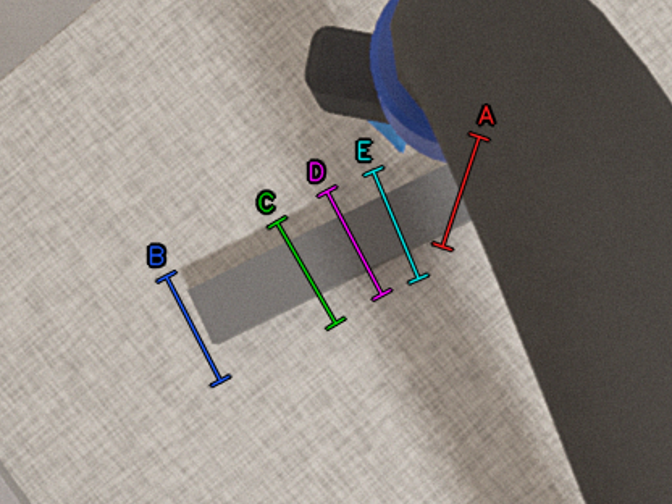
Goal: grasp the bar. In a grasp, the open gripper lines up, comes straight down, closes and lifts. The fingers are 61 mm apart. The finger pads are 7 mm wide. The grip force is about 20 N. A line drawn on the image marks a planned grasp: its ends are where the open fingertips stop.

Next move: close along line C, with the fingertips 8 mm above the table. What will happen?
It's held firmly, and lifts cleanly.
